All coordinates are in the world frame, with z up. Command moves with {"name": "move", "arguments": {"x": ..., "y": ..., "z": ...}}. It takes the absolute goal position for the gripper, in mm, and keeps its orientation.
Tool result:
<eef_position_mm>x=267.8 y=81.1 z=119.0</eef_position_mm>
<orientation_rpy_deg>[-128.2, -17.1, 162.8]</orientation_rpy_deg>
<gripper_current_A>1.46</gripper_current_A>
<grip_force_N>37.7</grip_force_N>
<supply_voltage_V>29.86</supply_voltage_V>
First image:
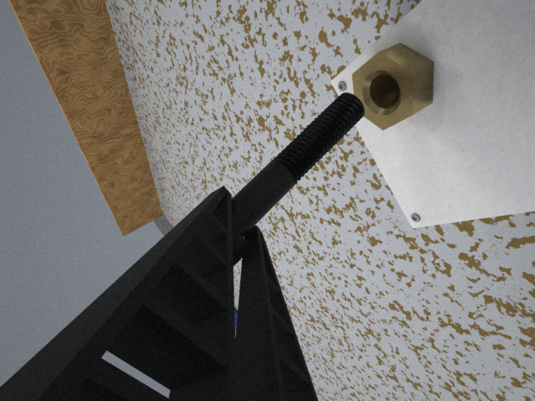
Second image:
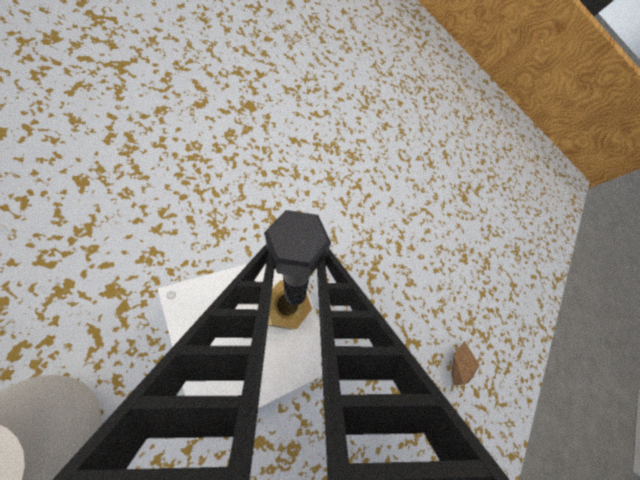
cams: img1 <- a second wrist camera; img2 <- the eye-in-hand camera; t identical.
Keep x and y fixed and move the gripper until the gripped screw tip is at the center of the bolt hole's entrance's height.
{"name": "move", "arguments": {"x": 267.8, "y": 81.1, "z": 106.6}}
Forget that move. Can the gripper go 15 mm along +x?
{"name": "move", "arguments": {"x": 282.8, "y": 81.1, "z": 119.0}}
